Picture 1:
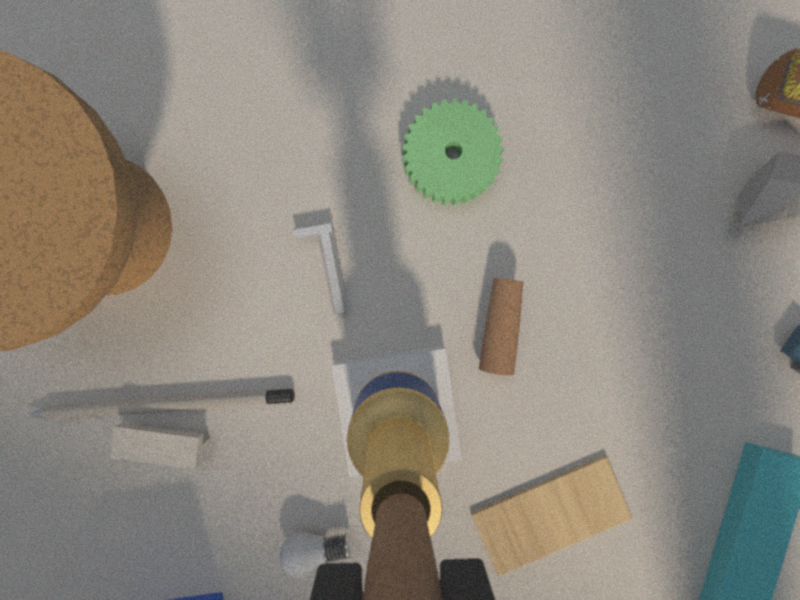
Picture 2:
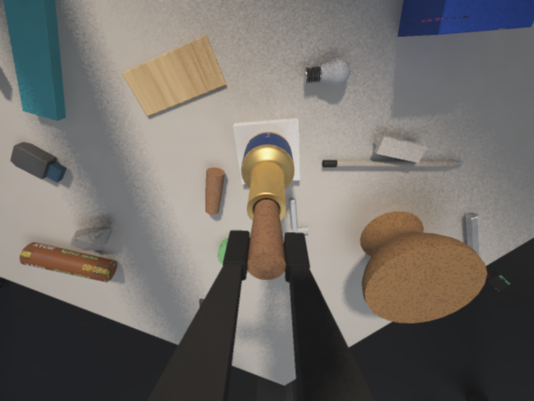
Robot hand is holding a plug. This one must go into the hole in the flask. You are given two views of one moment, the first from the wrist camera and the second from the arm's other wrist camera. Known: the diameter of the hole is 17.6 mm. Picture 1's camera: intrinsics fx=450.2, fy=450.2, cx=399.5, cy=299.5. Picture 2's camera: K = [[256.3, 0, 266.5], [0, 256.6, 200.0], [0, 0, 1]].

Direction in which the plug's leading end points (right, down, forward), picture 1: [0.00, -0.05, 1.00]
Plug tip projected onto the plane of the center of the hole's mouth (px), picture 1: [401, 515]
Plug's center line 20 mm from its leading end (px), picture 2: [266, 230]
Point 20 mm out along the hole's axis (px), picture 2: [266, 230]
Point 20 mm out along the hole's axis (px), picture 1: [402, 551]
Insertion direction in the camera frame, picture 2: [0.02, -0.52, 0.85]
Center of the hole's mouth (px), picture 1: [400, 509]
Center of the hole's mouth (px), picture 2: [266, 210]
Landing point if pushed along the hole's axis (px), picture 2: [266, 208]
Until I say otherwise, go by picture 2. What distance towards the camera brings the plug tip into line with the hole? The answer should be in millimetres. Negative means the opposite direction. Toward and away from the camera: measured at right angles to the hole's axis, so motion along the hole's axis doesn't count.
-2
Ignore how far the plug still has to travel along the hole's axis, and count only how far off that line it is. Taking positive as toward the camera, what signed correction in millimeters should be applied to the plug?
-2 mm
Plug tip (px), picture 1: [401, 518]
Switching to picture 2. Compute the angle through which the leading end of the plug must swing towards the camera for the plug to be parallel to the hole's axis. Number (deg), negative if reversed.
-1
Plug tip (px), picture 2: [266, 209]
